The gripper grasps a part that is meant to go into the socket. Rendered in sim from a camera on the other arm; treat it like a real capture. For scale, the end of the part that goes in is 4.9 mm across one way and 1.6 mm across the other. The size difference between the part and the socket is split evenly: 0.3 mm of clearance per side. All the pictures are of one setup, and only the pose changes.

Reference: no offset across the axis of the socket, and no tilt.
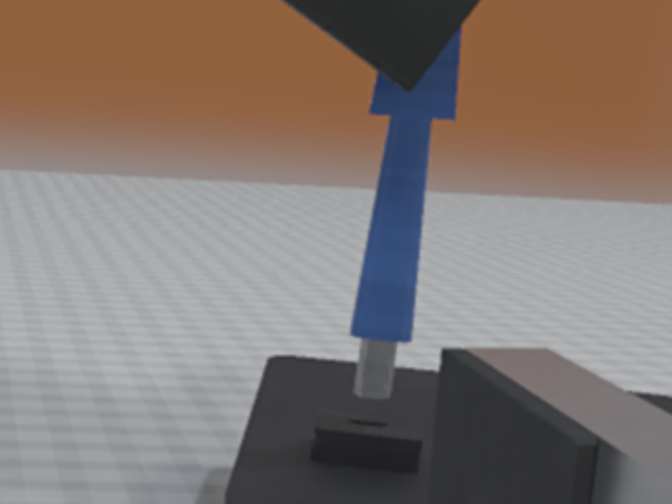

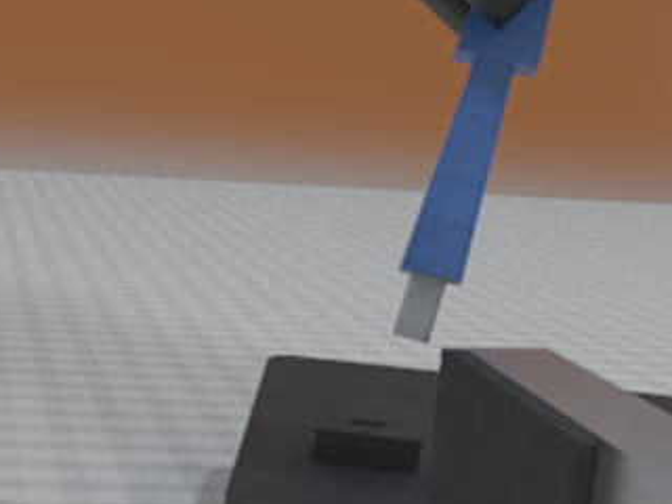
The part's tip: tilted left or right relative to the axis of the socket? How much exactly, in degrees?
8° left
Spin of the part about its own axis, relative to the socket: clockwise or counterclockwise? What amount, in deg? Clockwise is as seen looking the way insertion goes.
0°
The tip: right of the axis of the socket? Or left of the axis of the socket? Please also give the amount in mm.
4 mm right
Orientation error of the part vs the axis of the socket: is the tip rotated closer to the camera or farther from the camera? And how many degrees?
14° closer
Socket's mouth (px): [368, 423]

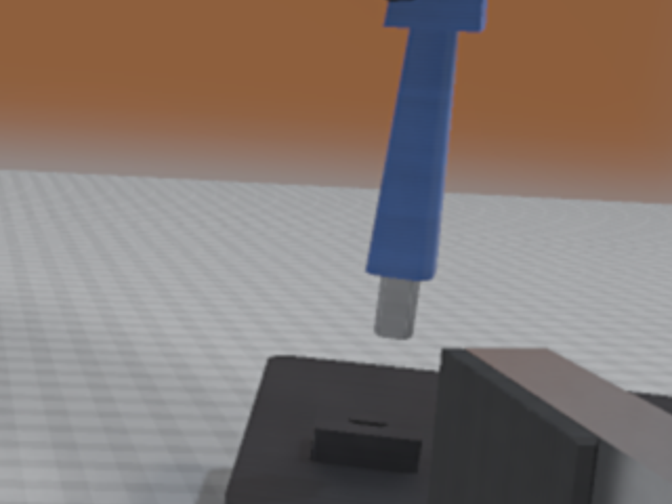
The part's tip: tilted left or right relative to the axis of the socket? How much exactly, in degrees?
0°
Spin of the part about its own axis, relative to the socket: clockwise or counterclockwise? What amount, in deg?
10° clockwise
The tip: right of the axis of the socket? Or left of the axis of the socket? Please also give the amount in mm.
1 mm right
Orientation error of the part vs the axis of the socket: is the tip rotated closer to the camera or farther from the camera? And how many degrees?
8° farther
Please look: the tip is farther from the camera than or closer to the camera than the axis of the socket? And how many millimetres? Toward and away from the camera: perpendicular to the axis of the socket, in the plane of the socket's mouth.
10 mm closer
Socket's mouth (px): [368, 423]

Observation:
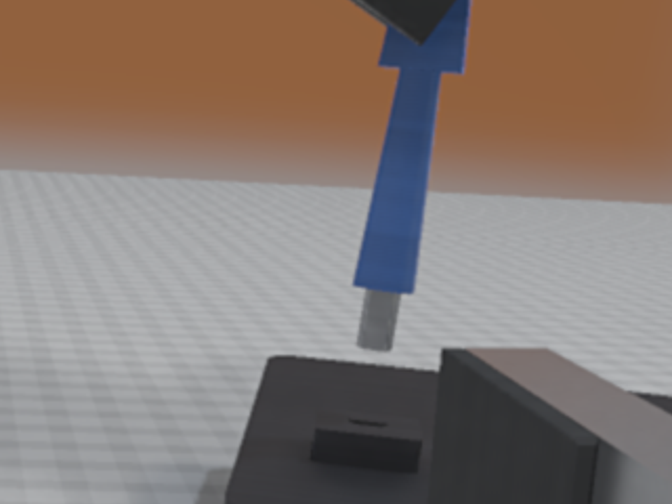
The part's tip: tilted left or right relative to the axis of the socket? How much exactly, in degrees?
2° left
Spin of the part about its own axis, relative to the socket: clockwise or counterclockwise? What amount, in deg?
7° clockwise
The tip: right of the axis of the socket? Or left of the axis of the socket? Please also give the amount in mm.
1 mm left
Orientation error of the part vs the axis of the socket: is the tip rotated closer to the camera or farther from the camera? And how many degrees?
2° closer
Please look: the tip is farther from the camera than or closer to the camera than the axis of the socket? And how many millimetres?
4 mm farther
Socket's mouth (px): [368, 423]

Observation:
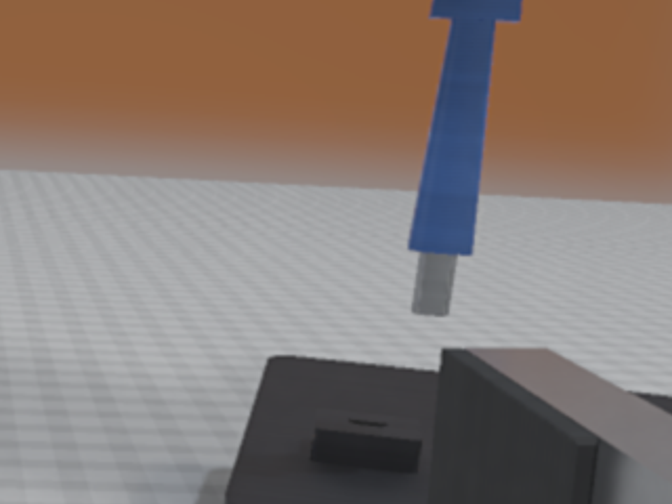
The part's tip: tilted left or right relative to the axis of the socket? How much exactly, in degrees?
0°
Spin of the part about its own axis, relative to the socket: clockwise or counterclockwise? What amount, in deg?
0°
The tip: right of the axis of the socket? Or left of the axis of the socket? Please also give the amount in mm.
6 mm right
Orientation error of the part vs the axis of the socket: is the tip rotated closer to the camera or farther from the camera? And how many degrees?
0°
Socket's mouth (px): [368, 423]

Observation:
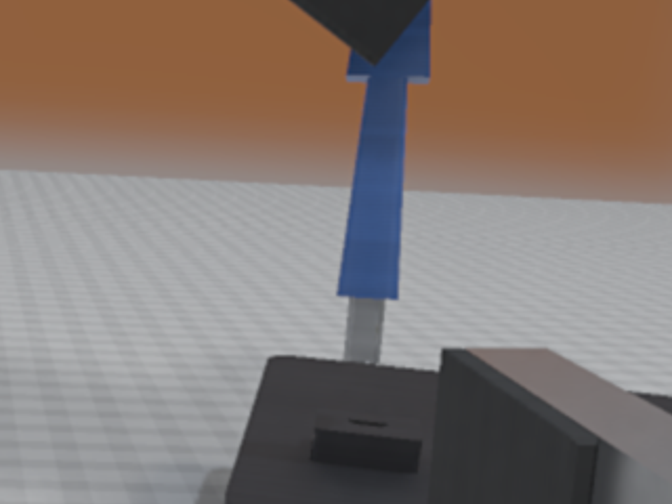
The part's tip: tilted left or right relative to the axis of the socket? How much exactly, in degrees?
2° right
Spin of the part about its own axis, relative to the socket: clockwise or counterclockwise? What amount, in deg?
2° clockwise
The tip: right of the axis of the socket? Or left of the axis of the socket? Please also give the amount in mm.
2 mm left
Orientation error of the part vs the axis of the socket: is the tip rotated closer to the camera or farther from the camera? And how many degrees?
9° closer
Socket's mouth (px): [368, 423]

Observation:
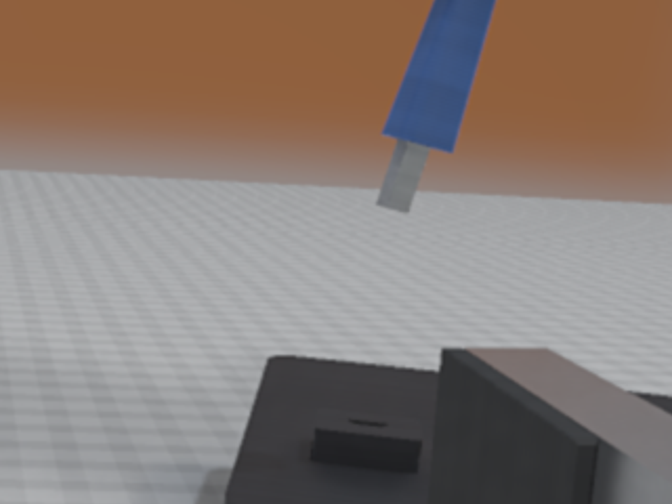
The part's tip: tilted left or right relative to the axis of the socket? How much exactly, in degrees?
11° left
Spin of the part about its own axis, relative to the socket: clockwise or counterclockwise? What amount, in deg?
27° counterclockwise
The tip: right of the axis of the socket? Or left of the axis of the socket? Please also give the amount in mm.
0 mm
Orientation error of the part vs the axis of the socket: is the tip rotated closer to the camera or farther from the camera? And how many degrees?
5° closer
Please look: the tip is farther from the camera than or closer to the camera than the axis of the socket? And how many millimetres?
1 mm closer
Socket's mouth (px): [368, 423]

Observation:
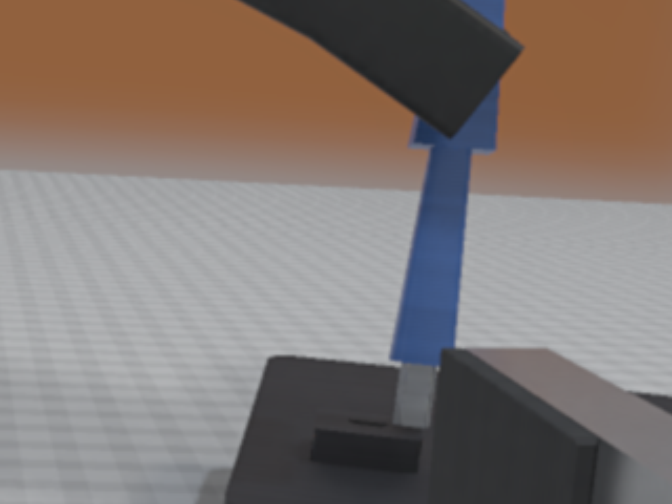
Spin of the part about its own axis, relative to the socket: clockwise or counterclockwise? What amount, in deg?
4° counterclockwise
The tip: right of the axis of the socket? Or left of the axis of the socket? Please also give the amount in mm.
6 mm right
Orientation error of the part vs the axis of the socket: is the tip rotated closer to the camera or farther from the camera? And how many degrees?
10° closer
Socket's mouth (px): [368, 423]
